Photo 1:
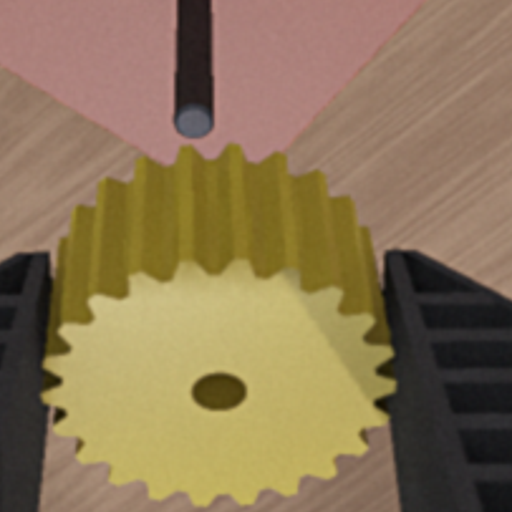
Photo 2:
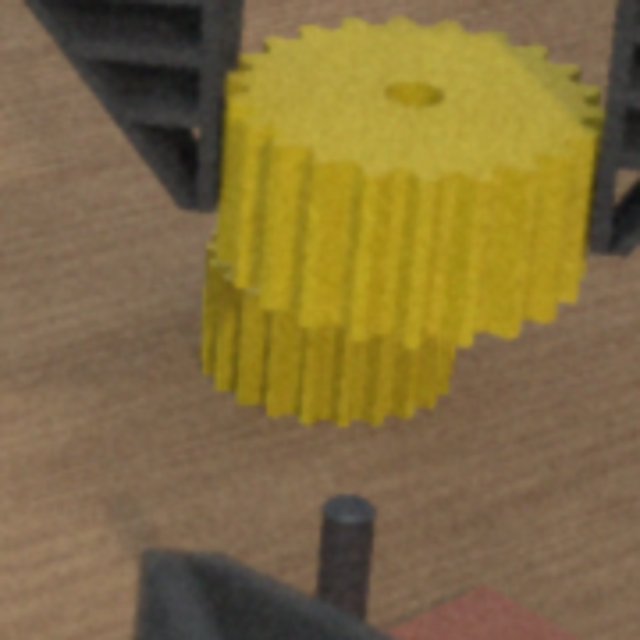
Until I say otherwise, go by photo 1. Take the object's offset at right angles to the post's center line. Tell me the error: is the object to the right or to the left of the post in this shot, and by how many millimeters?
To the right, 2.3 millimeters
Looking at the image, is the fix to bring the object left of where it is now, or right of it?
The fix is to bring it left.
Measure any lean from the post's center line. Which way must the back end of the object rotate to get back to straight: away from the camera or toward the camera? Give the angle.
Toward the camera, 2.6°
